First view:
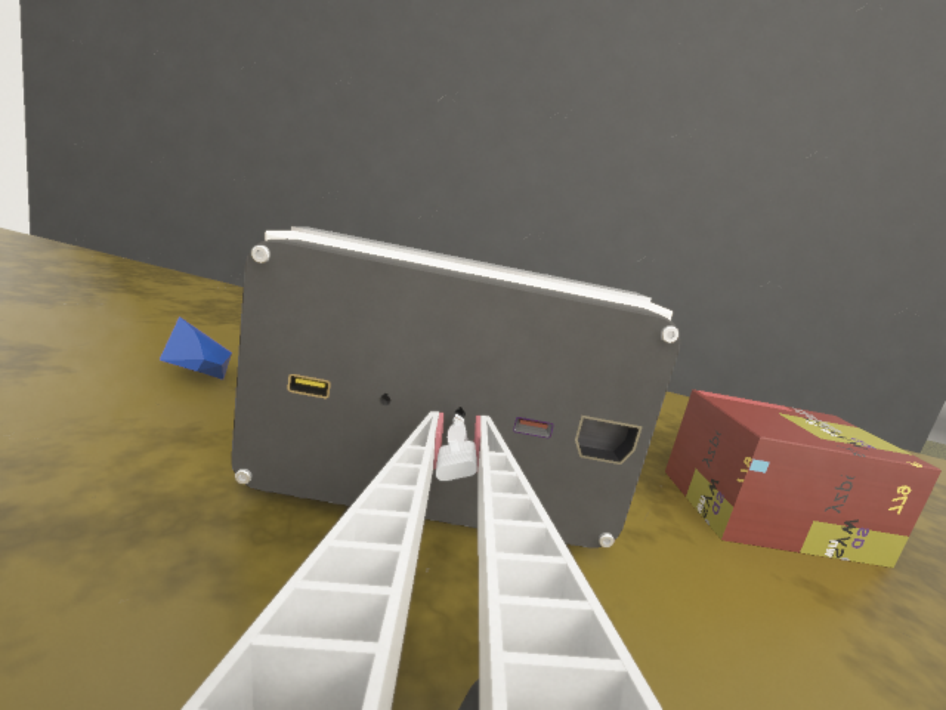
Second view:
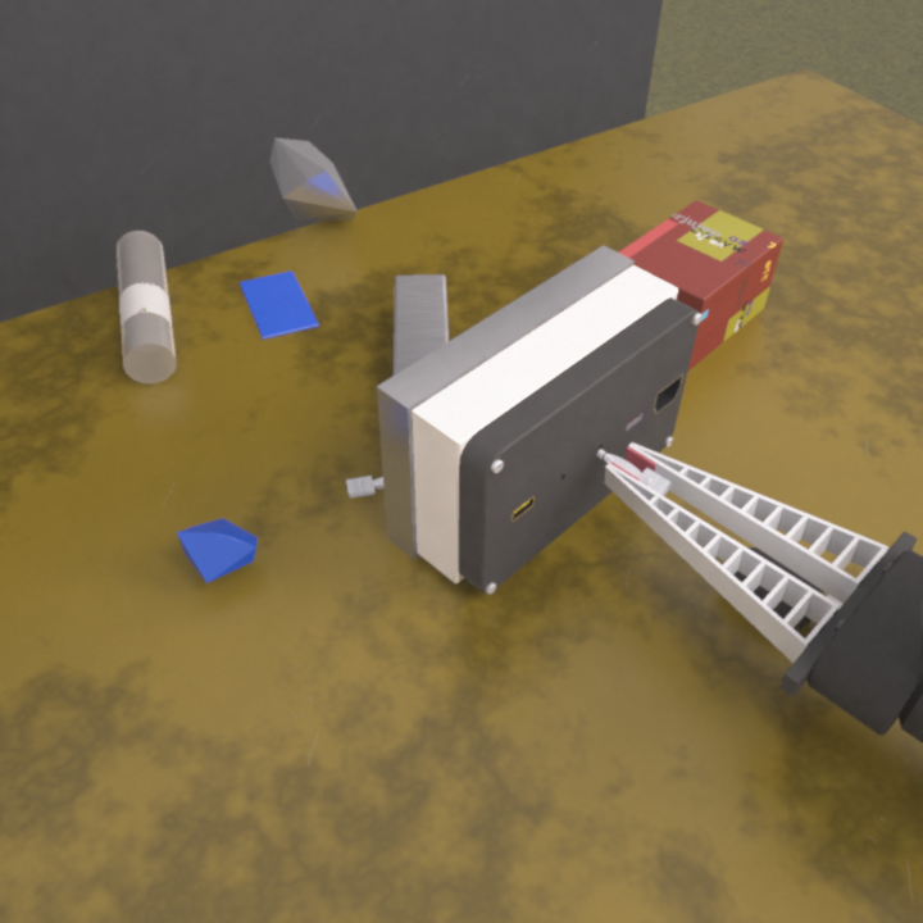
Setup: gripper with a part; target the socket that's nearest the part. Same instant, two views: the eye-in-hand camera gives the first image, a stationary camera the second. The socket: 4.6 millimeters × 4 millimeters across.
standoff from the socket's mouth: 0 mm
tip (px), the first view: (458, 420)
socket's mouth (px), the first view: (459, 414)
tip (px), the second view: (599, 452)

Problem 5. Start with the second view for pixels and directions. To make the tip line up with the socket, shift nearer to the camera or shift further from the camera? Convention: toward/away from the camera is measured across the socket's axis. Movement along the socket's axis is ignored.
nearer
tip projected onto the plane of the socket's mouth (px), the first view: (458, 420)
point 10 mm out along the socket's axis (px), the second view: (617, 460)
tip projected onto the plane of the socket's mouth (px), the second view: (598, 452)

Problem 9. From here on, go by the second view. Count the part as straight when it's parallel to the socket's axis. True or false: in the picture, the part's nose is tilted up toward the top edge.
False

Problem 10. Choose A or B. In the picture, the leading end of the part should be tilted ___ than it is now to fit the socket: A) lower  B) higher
B
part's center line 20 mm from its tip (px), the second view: (634, 474)
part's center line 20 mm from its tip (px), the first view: (457, 445)

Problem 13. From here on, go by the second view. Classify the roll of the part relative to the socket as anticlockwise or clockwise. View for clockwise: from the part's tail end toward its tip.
anticlockwise
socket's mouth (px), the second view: (599, 448)

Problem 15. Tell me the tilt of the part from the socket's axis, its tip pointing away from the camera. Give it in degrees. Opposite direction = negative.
0
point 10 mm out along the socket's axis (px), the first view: (458, 425)
